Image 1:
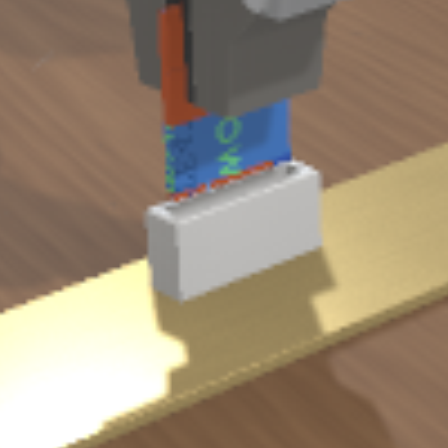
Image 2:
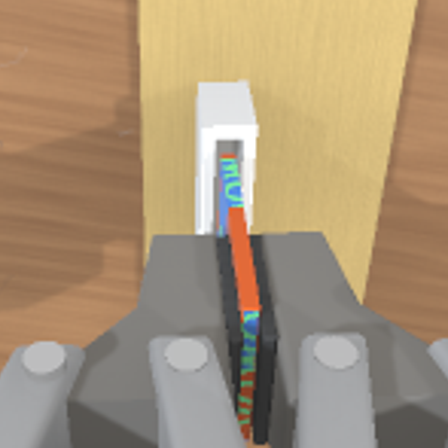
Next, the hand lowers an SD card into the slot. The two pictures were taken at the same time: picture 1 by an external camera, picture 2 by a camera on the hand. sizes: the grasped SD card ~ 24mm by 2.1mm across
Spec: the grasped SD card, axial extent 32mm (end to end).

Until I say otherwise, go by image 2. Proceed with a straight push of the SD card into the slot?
Yes. It's lined up and straight, so slide it straight in.
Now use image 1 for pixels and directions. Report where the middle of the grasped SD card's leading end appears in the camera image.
(229, 179)
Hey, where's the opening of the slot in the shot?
(233, 188)
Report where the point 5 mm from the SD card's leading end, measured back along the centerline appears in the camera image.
(228, 151)
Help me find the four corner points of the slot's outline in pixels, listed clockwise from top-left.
(162, 208), (286, 162), (303, 169), (178, 216)
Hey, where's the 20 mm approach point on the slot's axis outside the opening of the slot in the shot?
(228, 73)
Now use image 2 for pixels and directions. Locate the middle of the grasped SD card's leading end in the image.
(225, 218)
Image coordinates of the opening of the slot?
(226, 209)
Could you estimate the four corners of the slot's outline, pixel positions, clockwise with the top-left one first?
(215, 139), (244, 138), (236, 272), (210, 272)
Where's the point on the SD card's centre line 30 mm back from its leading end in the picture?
(244, 367)
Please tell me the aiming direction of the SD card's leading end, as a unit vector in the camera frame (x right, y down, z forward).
[0.00, -0.57, 0.82]
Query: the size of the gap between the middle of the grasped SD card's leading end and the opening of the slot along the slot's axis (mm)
1.7 mm
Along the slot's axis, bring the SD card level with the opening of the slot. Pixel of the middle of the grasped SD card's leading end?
(224, 211)
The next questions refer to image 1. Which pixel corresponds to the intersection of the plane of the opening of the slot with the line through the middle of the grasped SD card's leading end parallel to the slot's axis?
(230, 189)
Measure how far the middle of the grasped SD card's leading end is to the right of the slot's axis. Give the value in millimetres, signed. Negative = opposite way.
-0.6
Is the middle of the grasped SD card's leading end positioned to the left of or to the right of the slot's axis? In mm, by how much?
Left, 0.6 mm
